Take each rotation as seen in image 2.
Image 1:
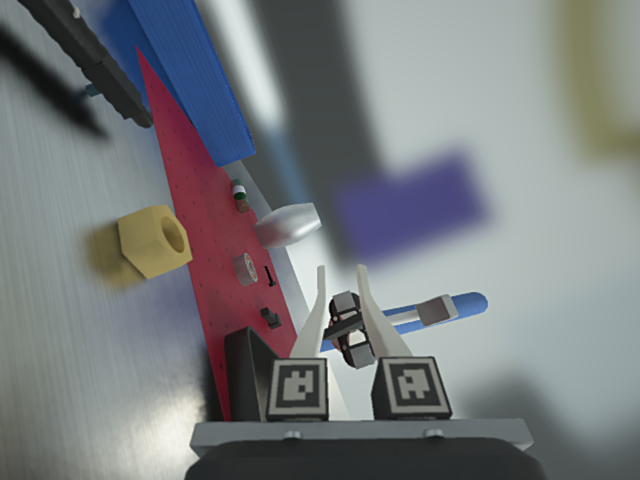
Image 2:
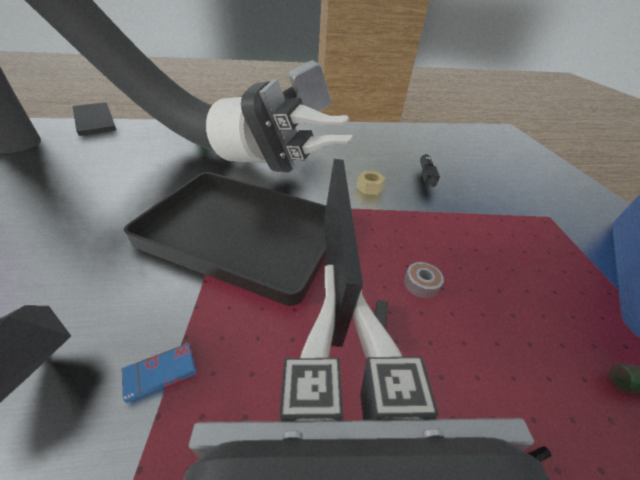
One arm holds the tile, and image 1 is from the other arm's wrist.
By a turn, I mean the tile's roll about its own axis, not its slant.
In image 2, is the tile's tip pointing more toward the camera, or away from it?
Away
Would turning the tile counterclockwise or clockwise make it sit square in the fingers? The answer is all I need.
Counterclockwise
